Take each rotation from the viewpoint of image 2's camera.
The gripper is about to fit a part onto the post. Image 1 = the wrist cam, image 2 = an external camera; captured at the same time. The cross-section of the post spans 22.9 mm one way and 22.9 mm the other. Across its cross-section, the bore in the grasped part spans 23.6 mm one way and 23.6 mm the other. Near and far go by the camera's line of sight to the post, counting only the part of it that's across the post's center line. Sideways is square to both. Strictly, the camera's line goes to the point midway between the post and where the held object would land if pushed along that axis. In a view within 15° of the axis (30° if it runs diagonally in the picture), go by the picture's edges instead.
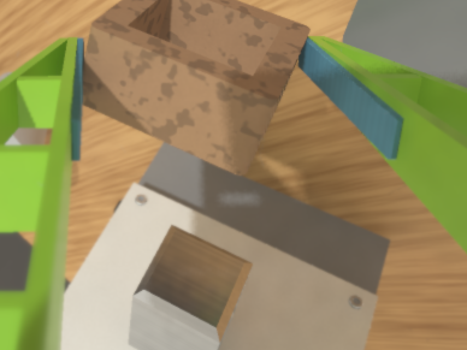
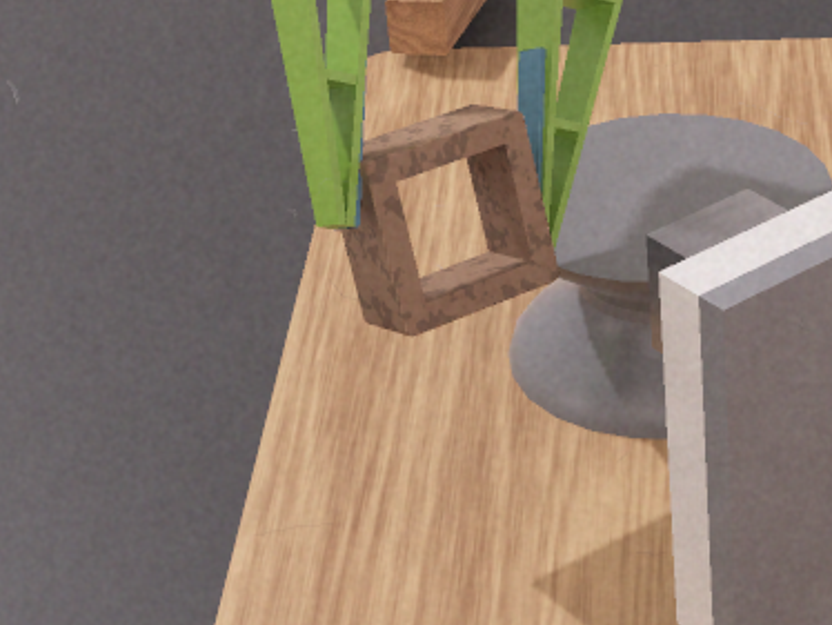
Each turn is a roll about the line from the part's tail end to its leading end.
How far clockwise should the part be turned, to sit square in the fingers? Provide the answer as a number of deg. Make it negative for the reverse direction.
27
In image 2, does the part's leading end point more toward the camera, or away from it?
toward
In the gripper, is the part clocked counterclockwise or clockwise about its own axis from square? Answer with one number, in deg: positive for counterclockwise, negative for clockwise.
27
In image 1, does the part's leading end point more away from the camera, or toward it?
away
